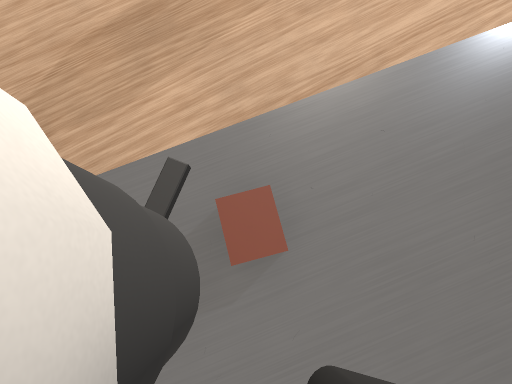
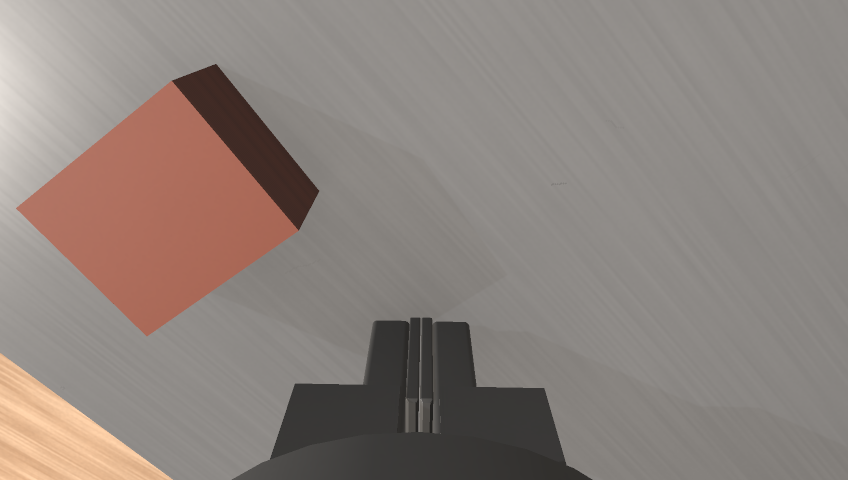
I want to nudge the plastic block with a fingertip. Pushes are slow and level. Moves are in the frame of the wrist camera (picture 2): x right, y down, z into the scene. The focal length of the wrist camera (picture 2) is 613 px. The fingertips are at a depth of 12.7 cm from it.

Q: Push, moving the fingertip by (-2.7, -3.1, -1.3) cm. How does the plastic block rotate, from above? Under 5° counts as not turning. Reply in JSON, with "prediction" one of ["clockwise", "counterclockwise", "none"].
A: {"prediction": "counterclockwise"}

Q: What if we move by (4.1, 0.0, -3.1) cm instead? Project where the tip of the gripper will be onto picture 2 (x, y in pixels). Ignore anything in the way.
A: (682, 383)

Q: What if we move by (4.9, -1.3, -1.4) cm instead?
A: (684, 290)
